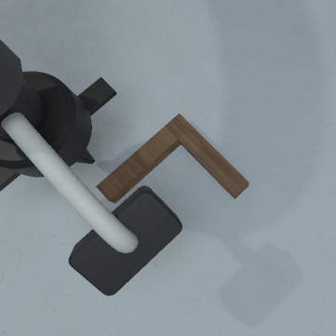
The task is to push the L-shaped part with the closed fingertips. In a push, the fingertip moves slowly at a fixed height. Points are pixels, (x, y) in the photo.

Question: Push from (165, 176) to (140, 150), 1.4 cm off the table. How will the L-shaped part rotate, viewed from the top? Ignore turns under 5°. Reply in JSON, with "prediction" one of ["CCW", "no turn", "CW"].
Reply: {"prediction": "CW"}
